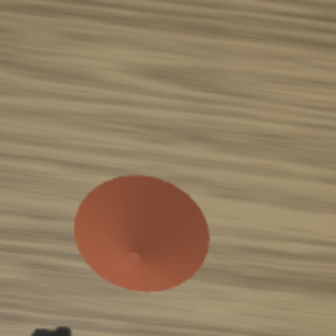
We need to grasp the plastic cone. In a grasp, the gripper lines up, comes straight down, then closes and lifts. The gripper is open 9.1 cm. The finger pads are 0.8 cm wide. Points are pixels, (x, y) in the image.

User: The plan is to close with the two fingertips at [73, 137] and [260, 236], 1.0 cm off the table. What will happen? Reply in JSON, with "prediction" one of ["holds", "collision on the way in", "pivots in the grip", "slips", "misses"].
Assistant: {"prediction": "misses"}
